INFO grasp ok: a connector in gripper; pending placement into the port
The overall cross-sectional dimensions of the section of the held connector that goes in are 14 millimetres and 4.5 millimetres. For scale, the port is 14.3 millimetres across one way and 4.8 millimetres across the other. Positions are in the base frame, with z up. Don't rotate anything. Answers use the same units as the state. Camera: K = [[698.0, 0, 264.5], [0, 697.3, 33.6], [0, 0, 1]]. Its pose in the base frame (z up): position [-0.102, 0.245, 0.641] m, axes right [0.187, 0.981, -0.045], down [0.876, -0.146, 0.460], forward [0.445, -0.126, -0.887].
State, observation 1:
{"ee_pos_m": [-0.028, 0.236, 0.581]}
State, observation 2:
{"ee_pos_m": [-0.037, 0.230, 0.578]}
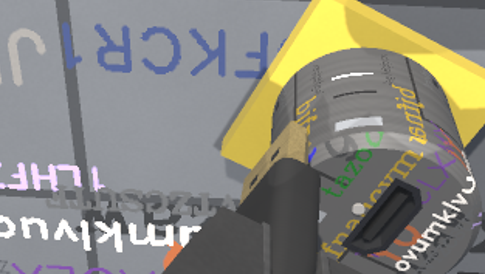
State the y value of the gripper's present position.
0.230

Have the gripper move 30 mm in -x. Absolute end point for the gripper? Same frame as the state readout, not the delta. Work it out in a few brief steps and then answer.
Now at [-0.037, 0.230, 0.578]
Move by [-0.030, 0.000, 0.000]
x: -0.037 - 0.030 = -0.067
y: 0.230 + 0.000 = 0.230
z: 0.578 + 0.000 = 0.578
Answer: [-0.067, 0.230, 0.578]
